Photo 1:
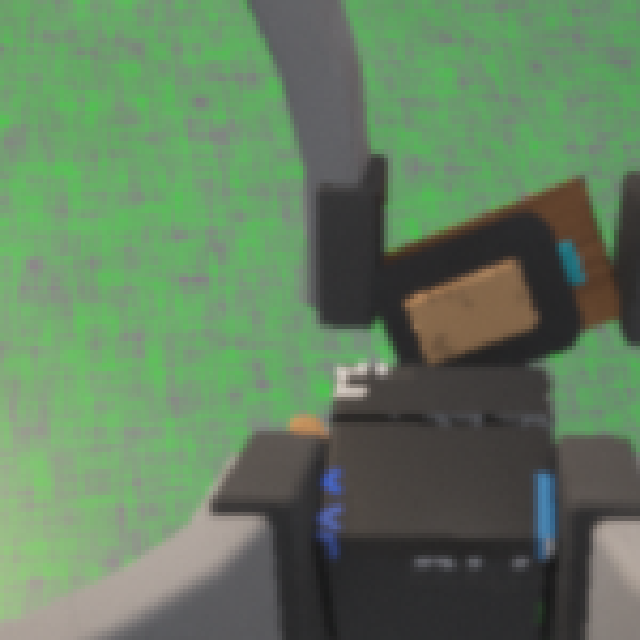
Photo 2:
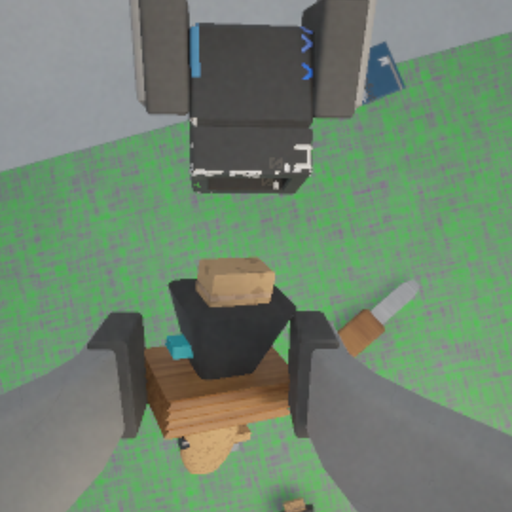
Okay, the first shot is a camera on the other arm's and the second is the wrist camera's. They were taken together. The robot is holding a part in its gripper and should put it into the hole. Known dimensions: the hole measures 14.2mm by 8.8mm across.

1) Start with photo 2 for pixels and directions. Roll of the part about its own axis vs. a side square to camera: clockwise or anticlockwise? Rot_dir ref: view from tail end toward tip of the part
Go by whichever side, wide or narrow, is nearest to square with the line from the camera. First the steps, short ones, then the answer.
Across its tip, its midline runs from [208, 266] to [265, 264]
Square to the camera, that would run from [206, 259] to [269, 271]
So it's rolled about 29° clockwise
So: Clockwise
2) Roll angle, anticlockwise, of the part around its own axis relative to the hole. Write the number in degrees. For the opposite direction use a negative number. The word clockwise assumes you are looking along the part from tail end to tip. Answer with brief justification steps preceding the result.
Across its tip, its midline runs from [208, 266] to [265, 264]
Matched to the hole, that would run from [205, 261] to [269, 269]
So it's rolled about 23° clockwise
So: -23
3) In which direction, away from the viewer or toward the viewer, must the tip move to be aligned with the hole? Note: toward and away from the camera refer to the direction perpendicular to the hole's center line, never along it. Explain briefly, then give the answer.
Photo 2: tip at [237, 265], hole at [247, 184]
Photo 1: tip at [468, 316], hole at [445, 423]
Let g be the gap along the axis, d the offset away from photo 2's camera, and s the offset to the right in photo 2
s ≈ -1.9 mm
In photo 2 it looks 14.1 mm out along the axis: 0.97 g + 0.23 d = 14.1
In photo 1 it looks 11.9 mm out along the axis: 0.67 g - 0.74 d + 0.02 s = 11.9
Solving: g = 15.1 mm, d = -2.4 mm
So: Away
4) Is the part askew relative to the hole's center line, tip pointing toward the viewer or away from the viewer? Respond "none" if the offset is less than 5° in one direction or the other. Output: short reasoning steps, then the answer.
If it were straight, the part would be seen about 86° from end-on
It's seen about 113° from end-on
Its tail end leans 113 - 86 = 27° away from the viewer, so its tip points toward the viewer
So: Toward
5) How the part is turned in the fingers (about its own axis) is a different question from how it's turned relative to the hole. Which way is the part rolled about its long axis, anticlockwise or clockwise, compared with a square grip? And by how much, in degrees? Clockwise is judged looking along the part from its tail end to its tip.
Clockwise, 25°
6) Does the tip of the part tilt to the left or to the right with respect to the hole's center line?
Right
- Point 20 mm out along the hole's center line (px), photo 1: [450, 306]
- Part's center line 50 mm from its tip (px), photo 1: [515, 265]
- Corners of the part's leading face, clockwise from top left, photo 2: [201, 258], [257, 257], [274, 272], [215, 275]
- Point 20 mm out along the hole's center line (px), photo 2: [247, 292]
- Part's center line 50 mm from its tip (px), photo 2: [205, 454]
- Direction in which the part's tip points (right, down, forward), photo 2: [0.16, -0.81, -0.57]
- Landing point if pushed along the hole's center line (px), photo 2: [237, 181]
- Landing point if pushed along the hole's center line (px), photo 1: [465, 406]
